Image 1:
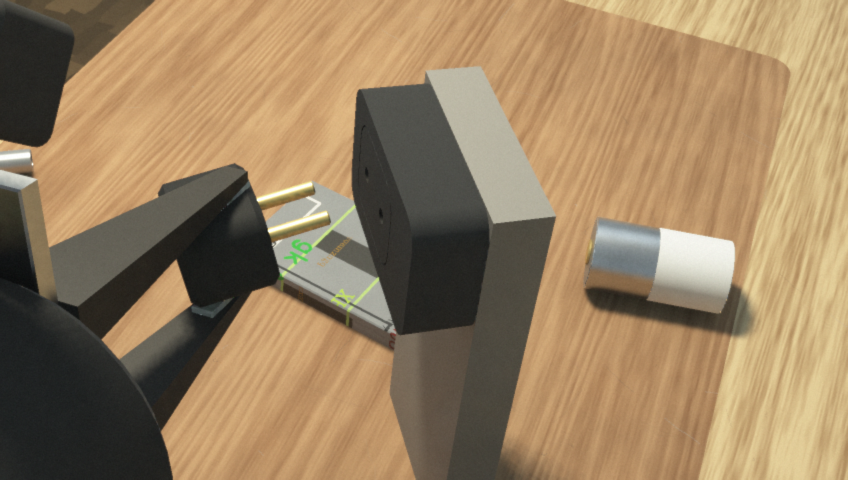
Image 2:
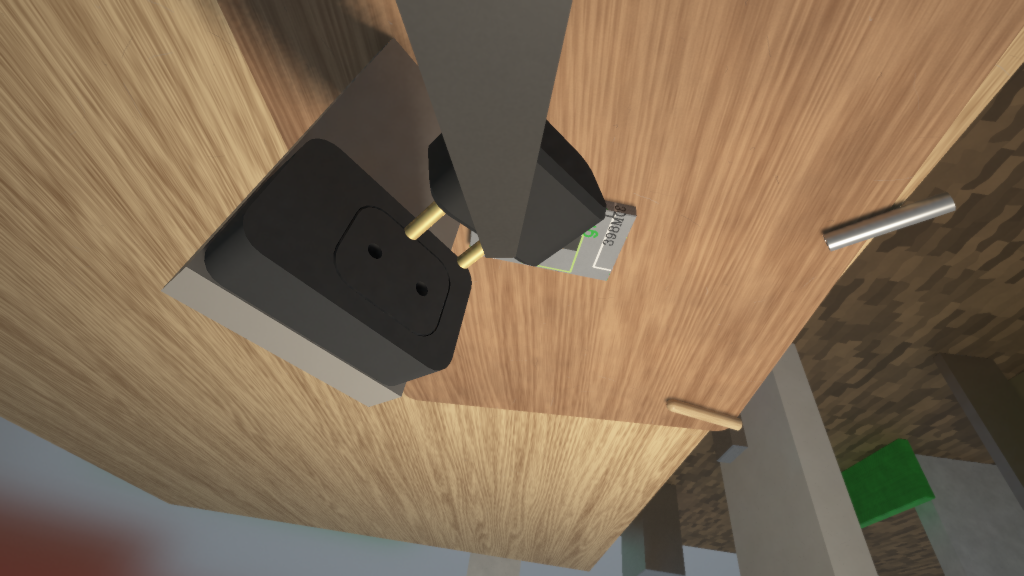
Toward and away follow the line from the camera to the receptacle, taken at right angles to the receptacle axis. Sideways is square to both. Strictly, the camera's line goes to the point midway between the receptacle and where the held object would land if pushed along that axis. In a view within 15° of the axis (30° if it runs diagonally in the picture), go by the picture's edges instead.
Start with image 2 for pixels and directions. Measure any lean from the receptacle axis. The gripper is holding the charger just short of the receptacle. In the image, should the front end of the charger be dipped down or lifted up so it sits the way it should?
up

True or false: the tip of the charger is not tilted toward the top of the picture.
True

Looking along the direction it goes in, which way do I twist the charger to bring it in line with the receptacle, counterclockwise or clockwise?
Twist it 13° clockwise.

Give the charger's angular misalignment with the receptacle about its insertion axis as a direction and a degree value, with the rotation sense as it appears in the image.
anticlockwise 13 deg

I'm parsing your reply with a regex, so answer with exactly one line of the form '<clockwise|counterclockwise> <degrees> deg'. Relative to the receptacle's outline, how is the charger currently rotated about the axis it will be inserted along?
counterclockwise 13 deg

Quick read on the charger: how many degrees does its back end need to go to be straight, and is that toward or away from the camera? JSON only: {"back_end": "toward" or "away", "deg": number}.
{"back_end": "toward", "deg": 6}

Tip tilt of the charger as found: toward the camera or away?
As found, the tip is tilted 6° toward the camera.

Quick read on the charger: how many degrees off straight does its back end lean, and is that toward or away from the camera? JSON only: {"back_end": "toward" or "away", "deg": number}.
{"back_end": "away", "deg": 6}

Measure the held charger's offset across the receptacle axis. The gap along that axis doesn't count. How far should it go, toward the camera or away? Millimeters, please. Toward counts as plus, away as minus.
+0.9 mm
